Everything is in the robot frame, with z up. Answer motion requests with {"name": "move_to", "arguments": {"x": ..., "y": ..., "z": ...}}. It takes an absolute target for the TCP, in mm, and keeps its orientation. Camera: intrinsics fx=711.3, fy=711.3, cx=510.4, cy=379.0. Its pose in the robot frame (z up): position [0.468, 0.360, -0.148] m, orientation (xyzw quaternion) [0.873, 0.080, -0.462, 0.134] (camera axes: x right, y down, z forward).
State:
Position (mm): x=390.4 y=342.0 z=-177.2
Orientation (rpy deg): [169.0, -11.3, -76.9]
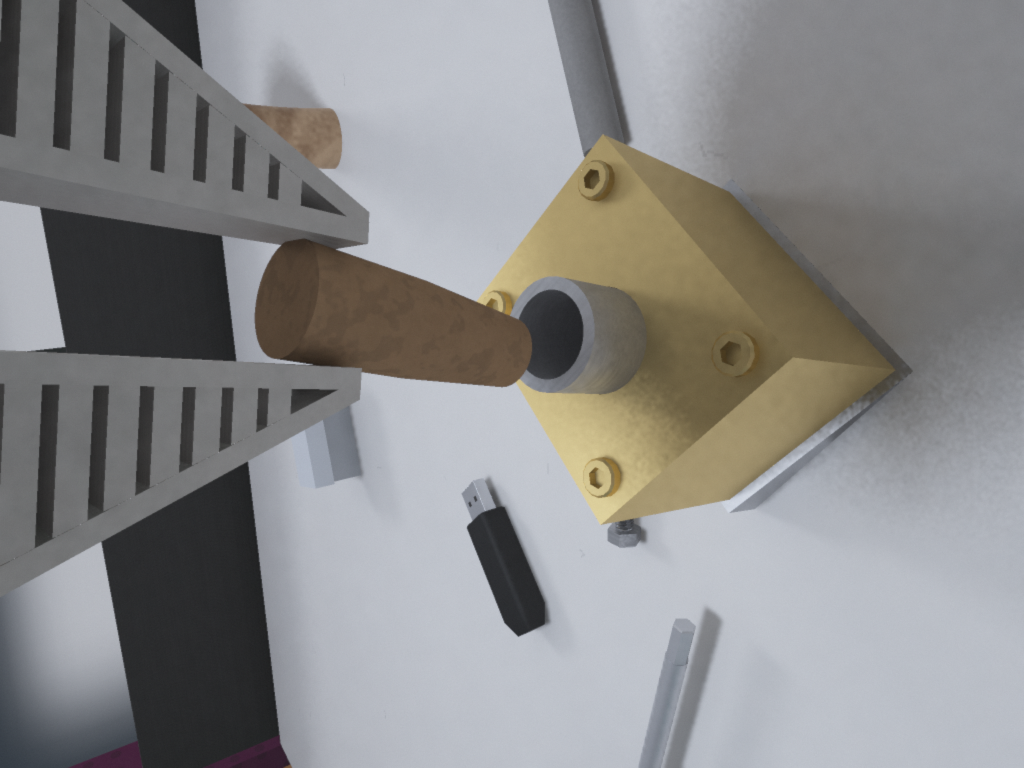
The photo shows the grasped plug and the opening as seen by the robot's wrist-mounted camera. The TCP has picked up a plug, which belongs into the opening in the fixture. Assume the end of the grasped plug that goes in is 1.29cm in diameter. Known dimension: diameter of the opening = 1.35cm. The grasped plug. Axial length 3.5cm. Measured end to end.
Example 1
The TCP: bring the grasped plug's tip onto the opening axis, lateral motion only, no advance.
{"name": "move_to", "arguments": {"x": 391.7, "y": 345.3, "z": -178.2}}
